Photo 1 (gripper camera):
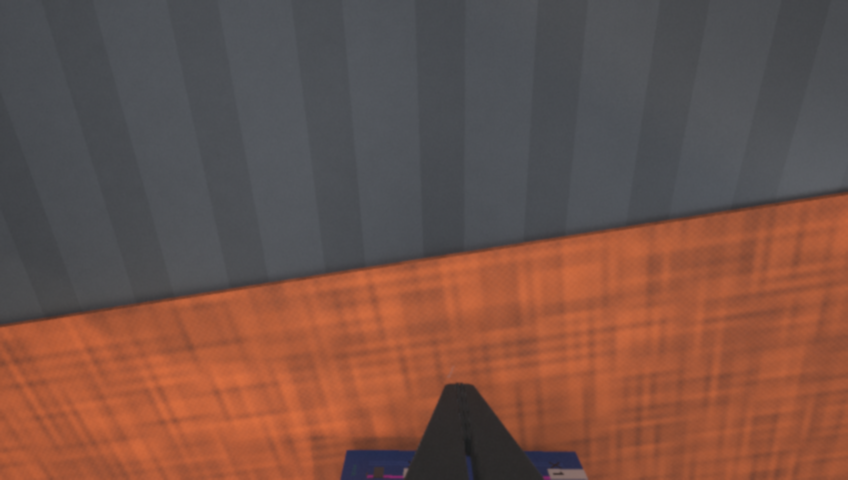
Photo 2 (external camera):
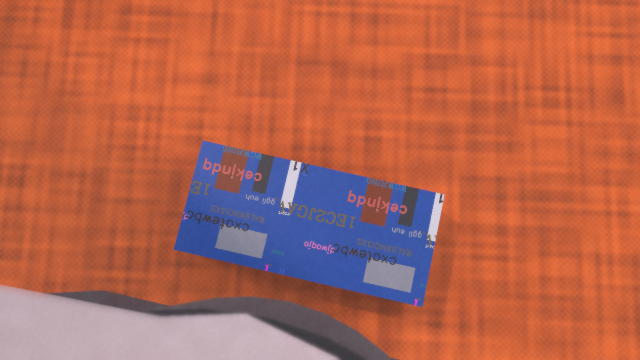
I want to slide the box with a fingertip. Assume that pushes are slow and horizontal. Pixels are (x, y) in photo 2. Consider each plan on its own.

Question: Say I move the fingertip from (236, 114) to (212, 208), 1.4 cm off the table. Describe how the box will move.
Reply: It slides, and turns counterclockwise by about 25° (seen from above).

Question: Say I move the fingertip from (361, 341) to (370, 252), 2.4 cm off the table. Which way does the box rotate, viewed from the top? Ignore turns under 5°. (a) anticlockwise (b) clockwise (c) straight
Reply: a

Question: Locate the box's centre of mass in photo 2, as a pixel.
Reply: (310, 225)

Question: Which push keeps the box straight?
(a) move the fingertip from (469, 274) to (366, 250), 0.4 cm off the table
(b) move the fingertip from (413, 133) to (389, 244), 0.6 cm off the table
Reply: (a)

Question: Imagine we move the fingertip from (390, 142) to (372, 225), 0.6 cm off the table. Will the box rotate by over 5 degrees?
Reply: Yes

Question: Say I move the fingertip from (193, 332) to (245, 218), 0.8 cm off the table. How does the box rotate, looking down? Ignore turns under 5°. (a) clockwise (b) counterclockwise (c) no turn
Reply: a

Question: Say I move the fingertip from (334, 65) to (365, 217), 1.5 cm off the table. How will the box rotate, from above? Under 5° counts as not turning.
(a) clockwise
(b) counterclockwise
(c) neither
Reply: a

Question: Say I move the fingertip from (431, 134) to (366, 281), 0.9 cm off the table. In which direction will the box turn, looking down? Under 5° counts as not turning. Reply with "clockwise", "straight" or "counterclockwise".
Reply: clockwise

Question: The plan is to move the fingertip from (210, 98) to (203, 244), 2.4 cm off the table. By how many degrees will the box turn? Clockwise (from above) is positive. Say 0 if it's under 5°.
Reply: -36

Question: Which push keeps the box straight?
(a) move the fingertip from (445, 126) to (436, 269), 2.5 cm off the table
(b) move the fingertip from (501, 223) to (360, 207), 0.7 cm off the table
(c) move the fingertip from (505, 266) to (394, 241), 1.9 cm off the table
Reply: (c)
